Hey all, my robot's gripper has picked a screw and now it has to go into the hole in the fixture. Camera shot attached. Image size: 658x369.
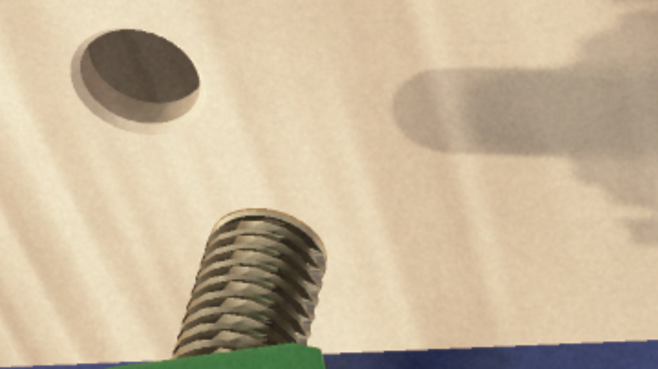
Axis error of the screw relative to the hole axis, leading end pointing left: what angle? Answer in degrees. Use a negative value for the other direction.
-1
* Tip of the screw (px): [268, 247]
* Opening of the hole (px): [138, 82]
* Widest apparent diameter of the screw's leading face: 119 px
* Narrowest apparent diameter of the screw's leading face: 78 px
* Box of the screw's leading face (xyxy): [210, 205, 327, 287]
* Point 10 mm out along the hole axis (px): [110, 159]
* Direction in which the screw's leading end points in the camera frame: [0.21, -0.67, 0.71]
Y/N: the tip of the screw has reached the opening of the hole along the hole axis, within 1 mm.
No
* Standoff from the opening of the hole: 17 mm
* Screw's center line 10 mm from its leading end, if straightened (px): [245, 343]
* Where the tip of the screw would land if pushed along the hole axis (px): [301, 111]
